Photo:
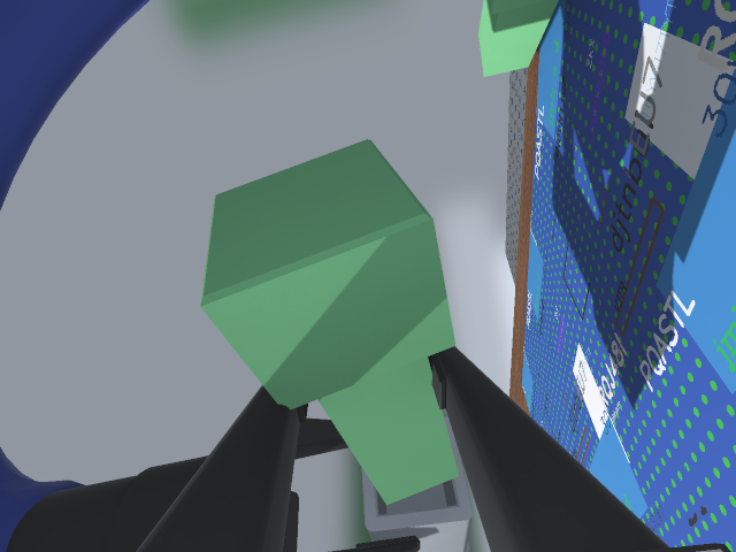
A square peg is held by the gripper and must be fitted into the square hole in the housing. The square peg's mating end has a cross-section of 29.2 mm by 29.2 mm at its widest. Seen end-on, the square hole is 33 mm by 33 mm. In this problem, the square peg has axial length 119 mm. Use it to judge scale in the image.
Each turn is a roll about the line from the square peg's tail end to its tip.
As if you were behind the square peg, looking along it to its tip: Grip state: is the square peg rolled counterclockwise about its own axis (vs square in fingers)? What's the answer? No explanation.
Yes
